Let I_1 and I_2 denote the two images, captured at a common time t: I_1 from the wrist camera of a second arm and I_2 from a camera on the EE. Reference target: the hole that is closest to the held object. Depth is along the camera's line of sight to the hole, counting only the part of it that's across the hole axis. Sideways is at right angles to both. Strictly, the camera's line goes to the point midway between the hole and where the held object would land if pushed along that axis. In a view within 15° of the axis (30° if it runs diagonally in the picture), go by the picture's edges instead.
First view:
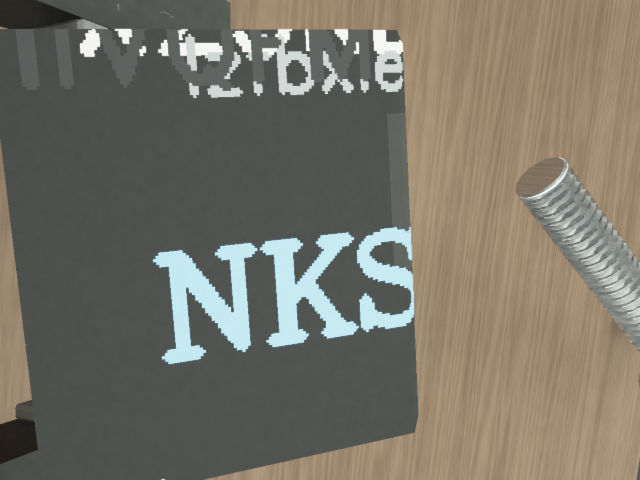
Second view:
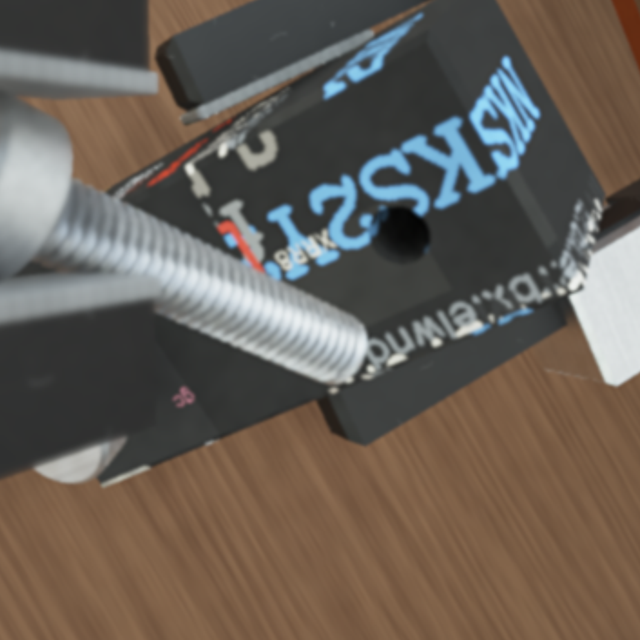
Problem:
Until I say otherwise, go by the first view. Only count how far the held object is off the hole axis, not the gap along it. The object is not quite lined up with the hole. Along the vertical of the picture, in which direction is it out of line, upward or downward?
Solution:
Upward

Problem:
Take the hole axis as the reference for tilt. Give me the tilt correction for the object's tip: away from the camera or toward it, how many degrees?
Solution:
Away from the camera, 9.3°

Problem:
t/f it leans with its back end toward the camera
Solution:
false

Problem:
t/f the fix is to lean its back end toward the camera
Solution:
true

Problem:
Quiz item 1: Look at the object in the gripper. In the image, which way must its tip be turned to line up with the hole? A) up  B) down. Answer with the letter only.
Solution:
B

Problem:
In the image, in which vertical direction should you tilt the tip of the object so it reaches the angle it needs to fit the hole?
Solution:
Down
